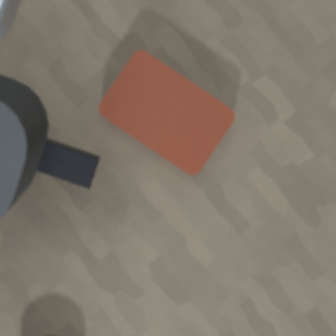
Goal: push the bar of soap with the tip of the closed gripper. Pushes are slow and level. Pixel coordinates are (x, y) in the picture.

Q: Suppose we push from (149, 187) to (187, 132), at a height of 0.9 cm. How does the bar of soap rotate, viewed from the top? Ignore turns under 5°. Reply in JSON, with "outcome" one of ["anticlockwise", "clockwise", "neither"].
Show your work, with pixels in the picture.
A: In the picture, it goes mostly up.
The center of mass is at (166, 113).
The push's line passes right of the center of mass.
Pushing up, right of the center of mass, turns it counterclockwise.
Answer: {"outcome": "anticlockwise"}
